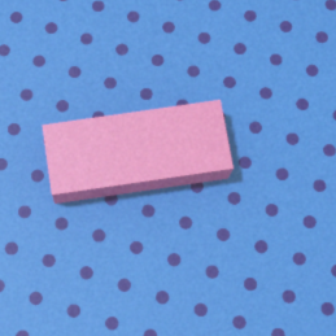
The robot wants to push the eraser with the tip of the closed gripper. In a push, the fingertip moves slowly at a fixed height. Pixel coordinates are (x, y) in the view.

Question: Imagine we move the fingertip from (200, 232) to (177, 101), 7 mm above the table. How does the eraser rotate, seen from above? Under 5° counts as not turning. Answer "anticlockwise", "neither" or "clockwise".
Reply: anticlockwise
